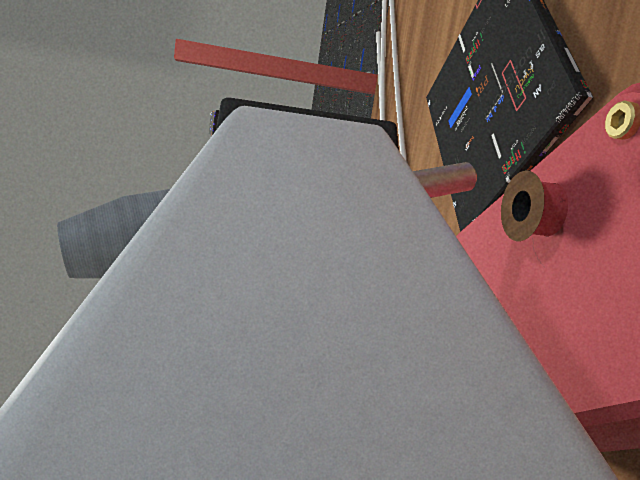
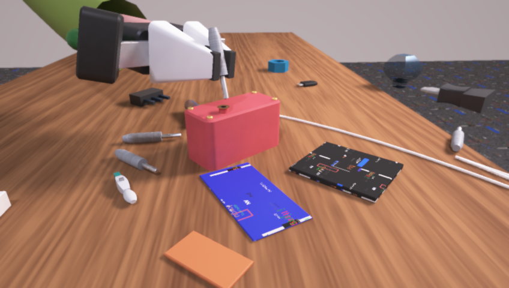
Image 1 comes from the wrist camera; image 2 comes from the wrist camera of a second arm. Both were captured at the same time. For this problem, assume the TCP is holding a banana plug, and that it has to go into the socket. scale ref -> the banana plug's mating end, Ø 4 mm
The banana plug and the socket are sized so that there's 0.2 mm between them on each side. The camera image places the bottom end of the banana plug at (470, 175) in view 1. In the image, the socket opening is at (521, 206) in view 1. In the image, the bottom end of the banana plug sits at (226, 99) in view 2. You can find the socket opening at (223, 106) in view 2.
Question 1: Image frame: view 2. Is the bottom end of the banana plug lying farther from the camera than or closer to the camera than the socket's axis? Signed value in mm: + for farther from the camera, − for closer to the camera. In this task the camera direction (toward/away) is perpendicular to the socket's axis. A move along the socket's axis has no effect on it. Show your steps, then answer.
View 2: tip at (226, 99), socket at (223, 106)
View 1: tip at (470, 175), socket at (521, 206)
Let g be the gap along the axis, d the offset away from view 2's camera, and s the offset to the right in view 2
s ≈ 2.5 mm
In view 2 it looks 5.9 mm out along the axis: 0.95 g + 0.32 d = 5.9
In view 1 it looks -3.3 mm across the axis (down is positive): 1.0 d - 0.07 s = -3.3
Solving: g = 7.3 mm, d = -3.1 mm
Final answer: -3.1
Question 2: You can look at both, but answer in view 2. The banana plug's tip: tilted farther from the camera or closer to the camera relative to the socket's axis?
Closer
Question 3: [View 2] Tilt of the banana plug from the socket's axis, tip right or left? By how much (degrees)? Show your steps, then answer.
Tip at (226, 99)
50 mm back along its center line: (213, 32)
If it were straight, that would be at (223, 30)
The difference has a component of 10.7 px left
At about 1.39 px/mm, that's 10.7 / 1.39 = 7.7 mm
Its back end leans asin(7.7 / 50) = 9° that way, so its tip points right
Final answer: 9° right
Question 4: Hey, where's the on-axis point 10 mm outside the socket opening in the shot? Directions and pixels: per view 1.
(457, 198)
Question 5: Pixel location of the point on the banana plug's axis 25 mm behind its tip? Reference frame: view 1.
(304, 206)
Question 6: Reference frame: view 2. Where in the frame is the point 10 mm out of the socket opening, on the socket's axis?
(222, 94)
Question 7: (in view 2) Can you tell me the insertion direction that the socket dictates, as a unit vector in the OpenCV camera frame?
[0.00, 0.90, 0.43]
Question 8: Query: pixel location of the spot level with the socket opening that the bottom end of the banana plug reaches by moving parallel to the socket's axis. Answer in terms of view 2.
(226, 107)
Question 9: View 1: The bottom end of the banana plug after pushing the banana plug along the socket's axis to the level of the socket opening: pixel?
(515, 182)
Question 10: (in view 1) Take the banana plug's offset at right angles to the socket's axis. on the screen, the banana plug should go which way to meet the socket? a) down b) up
a
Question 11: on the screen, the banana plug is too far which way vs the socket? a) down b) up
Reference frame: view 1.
b
